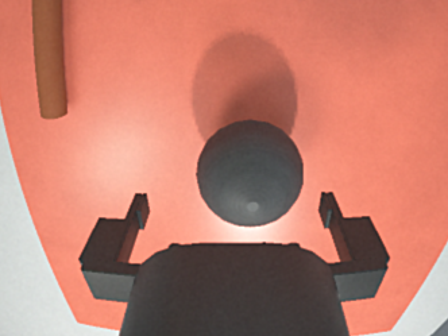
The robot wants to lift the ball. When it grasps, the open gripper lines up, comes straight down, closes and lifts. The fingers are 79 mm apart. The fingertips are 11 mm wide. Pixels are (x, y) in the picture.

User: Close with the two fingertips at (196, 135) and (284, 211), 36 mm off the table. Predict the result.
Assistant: It's held firmly, and lifts cleanly.
